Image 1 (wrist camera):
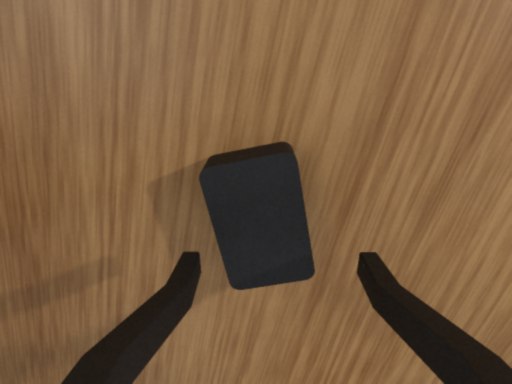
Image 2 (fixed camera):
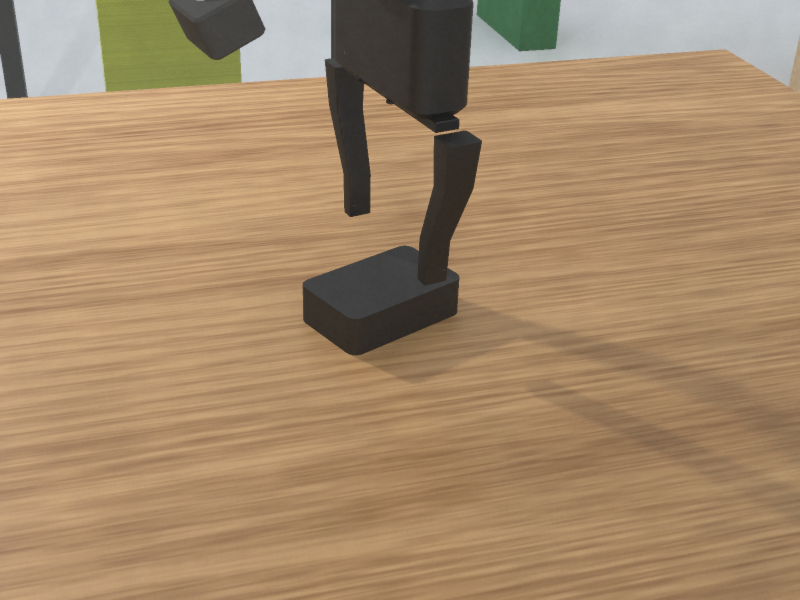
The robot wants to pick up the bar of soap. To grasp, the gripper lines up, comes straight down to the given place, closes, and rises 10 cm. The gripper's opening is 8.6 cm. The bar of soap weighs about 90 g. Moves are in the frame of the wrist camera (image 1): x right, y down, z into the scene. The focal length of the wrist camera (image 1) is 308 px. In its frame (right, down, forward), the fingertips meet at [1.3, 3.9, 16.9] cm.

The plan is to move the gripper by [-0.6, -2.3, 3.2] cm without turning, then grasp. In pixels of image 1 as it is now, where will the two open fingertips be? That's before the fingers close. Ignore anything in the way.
[199, 215] and [331, 215]

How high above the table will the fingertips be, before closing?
0.3 cm

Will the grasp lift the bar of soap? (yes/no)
yes
